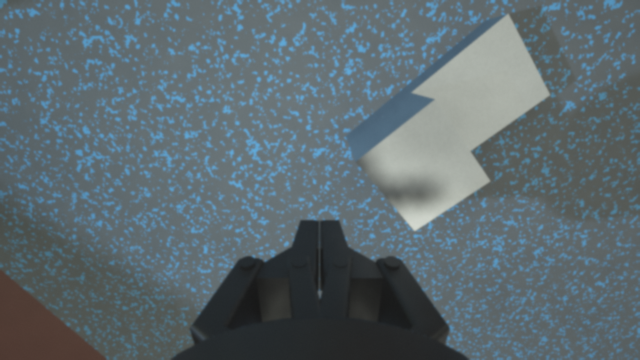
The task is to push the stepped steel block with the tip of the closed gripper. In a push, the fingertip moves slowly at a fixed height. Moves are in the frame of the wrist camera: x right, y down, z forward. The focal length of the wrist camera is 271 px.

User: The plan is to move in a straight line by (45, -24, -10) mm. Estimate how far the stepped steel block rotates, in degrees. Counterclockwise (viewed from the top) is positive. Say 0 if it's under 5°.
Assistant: 17

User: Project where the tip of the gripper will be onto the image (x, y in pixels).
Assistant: (444, 181)
